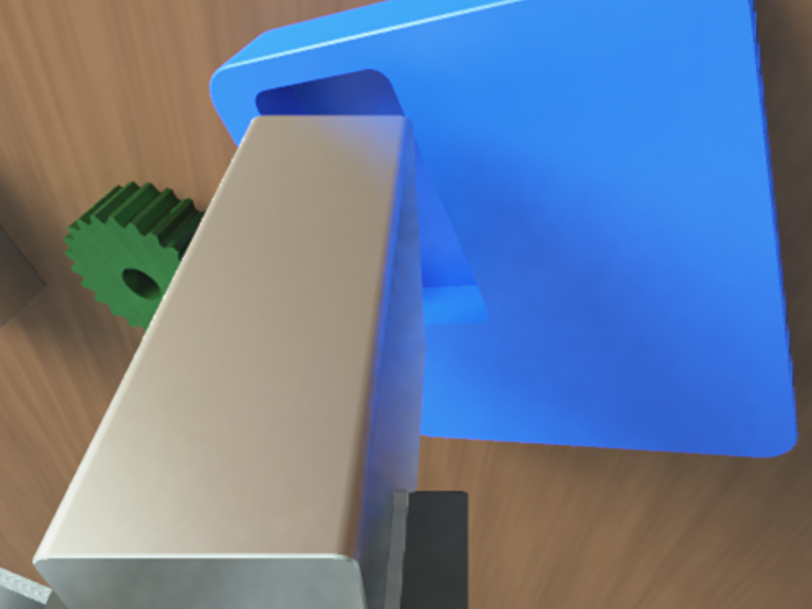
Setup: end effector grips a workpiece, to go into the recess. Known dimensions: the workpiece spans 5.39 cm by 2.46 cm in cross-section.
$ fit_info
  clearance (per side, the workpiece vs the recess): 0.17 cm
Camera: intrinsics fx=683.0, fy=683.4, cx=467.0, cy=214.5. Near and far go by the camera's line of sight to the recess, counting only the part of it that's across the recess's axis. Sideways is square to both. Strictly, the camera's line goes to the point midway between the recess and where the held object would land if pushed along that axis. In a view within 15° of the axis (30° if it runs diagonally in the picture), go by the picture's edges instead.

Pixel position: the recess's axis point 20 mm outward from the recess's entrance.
(332, 289)

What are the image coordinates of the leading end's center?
(349, 251)

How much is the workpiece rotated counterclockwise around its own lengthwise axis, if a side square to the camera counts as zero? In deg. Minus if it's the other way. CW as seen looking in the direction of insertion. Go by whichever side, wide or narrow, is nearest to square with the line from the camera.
15

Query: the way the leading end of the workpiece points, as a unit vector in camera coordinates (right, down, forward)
[0.00, -0.61, 0.79]

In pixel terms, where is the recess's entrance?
(379, 216)

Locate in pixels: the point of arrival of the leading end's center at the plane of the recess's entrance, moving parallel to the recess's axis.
(376, 210)

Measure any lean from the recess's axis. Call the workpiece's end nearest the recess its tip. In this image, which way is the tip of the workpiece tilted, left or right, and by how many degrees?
Left, 14 degrees

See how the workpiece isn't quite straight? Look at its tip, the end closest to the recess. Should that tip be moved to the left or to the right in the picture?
Right

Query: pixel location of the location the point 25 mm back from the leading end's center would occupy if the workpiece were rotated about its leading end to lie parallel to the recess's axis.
(278, 361)

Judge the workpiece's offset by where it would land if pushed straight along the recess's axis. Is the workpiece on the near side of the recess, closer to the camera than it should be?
Yes

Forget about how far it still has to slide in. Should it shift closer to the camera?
No

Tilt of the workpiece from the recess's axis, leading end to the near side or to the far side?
far side

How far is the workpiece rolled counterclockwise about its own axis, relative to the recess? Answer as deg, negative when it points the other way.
-19

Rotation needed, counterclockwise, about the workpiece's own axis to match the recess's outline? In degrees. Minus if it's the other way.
19

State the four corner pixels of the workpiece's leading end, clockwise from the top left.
(249, 115), (412, 115), (426, 354), (302, 354)

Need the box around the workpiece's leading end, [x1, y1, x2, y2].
[249, 115, 426, 354]
